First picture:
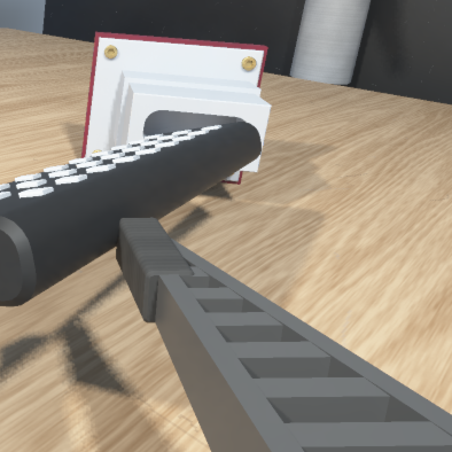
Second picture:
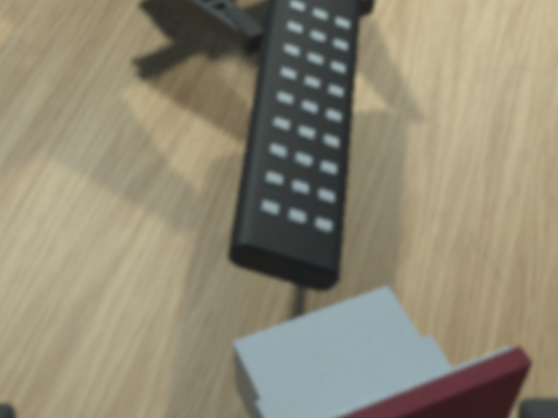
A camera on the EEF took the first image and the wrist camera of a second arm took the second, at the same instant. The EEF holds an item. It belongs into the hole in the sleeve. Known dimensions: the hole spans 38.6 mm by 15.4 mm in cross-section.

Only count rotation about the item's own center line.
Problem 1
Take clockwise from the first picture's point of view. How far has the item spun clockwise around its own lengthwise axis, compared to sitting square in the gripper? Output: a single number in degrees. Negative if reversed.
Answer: -13
